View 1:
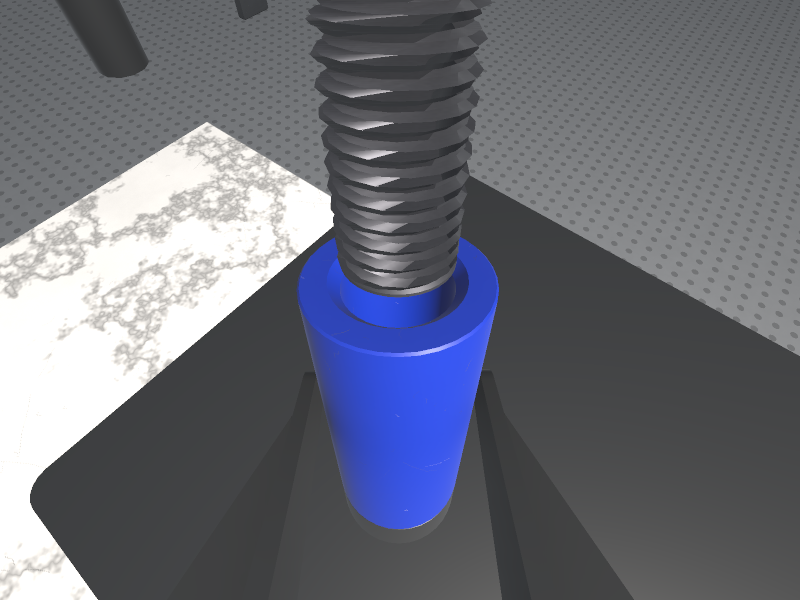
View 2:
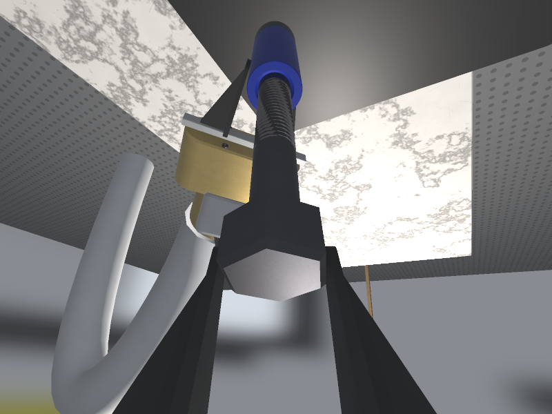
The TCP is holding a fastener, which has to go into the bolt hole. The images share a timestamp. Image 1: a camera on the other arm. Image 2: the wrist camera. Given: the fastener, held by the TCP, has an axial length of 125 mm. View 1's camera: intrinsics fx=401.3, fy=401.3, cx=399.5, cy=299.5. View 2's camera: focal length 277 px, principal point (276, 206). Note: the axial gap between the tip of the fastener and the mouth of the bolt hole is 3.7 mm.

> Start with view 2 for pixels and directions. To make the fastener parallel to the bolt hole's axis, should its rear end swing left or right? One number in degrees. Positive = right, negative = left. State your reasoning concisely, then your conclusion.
Tip at (274, 93)
50 mm back along its center line: (274, 138)
If it were straight, that would be at (274, 138)
The difference has a component of 0.1 px right
At about 2.06 px/mm, that's 0.1 / 2.06 = 0.0 mm
Its rear end leans asin(0.0 / 50) = 0° that way
Answer: 0

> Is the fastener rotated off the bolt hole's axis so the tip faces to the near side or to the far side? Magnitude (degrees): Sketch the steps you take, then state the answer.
If it were straight, the fastener would be seen about 24° from end-on
It's seen about 24° from end-on
Its rear end leans 24 - 24 = 0°
Answer: 0°

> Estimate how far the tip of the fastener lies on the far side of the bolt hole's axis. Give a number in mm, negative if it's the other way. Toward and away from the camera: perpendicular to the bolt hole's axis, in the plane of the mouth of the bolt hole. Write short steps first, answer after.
View 2: tip at (274, 93), bolt hole at (274, 90)
View 1: tip at (398, 260), bolt hole at (397, 276)
Let g be the gap along the axis, d the offset away from view 2's camera, and s the offset to the right in view 2
s ≈ 0.0 mm
In view 2 it looks 1.6 mm out along the axis: 0.4 g + 0.92 d = 1.6
In view 1 it looks 2.7 mm out along the axis: 0.76 g - 0.6 d + 0.24 s = 2.7
Solving: g = 3.7 mm, d = 0.1 mm
Answer: 0.1

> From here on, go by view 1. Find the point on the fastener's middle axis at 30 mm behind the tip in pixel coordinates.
(397, 53)

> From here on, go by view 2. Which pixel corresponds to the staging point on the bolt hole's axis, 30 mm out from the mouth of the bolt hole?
(274, 114)

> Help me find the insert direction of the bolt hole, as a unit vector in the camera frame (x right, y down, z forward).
[0.00, -0.72, 0.69]

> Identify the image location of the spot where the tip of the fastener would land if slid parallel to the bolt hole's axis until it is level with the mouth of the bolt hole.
(274, 90)

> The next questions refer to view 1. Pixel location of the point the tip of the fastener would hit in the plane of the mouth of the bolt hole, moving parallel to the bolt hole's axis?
(398, 276)
